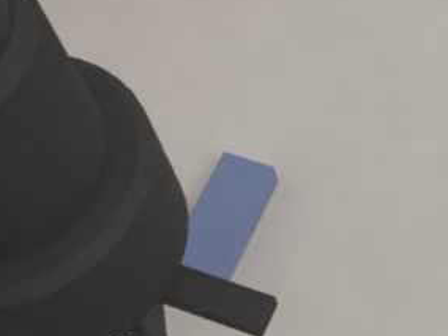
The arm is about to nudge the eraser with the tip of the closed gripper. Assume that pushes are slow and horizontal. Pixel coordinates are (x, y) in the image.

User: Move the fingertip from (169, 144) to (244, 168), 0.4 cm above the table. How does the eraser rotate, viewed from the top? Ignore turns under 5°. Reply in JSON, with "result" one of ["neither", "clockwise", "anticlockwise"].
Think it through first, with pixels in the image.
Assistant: In the image, it goes mostly right.
The center of mass is at (221, 224).
The push's line passes above the center of mass.
Pushing right, above the center of mass, turns it clockwise.
Answer: {"result": "clockwise"}
